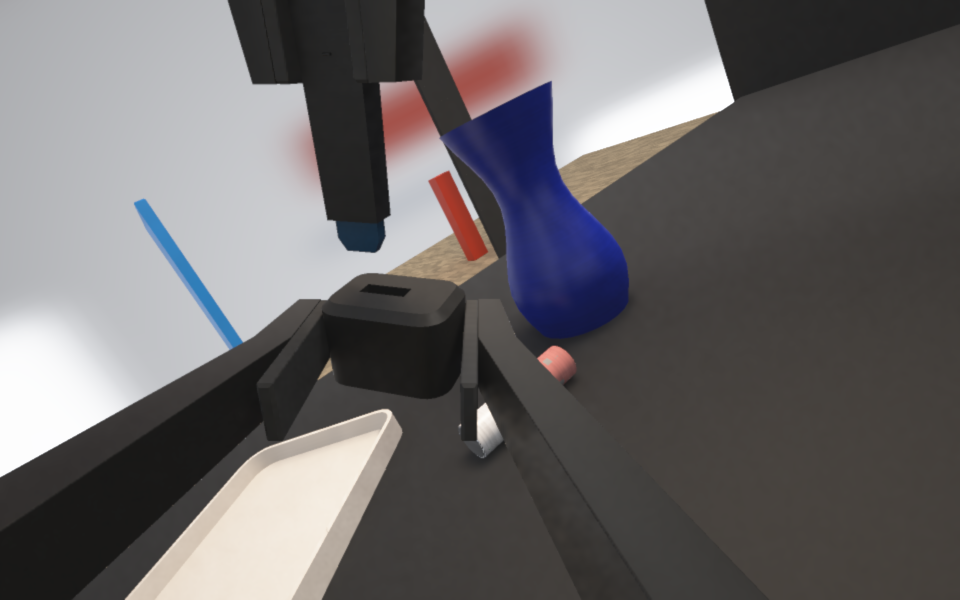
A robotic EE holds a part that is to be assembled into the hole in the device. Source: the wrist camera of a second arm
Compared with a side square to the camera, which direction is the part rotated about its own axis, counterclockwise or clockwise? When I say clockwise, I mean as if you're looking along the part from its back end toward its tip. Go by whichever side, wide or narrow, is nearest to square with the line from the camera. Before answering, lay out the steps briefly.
Across its tip, its midline runs from (349, 249) to (377, 251)
Square to the camera, that would run from (347, 251) to (379, 248)
So it's rolled about 31° clockwise
Answer: clockwise
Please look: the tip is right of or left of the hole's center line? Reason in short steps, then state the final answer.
Tip at (363, 250), hole at (385, 290)
Gap along the axis ≈ 7.0 mm
Pushed straight in, it lands at (368, 286)
Its miss has a component of 16.6 px left
Scale that way ≈ 5.59 px/mm
Offset = 16.6 / 5.59 = 3.0 mm
Answer: left
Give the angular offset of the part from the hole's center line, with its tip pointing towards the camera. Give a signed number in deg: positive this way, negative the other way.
1
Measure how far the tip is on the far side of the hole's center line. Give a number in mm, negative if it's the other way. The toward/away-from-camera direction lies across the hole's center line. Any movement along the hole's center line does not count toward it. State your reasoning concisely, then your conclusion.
Tip at (363, 250), hole at (385, 290)
Gap along the axis ≈ 7.0 mm
Pushed straight in, it lands at (368, 286)
Its miss has a component of 6.0 px away from the camera
Scale that way ≈ 2.22 px/mm
Offset = 6.0 / 2.22 = 2.7 mm
Answer: 2.7
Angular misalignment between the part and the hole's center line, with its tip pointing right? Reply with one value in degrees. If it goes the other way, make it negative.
0
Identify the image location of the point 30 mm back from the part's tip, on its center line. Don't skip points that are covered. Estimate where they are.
(339, 63)
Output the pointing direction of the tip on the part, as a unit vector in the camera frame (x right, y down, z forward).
[0.02, 0.90, 0.43]
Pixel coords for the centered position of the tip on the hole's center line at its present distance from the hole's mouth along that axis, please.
(381, 253)
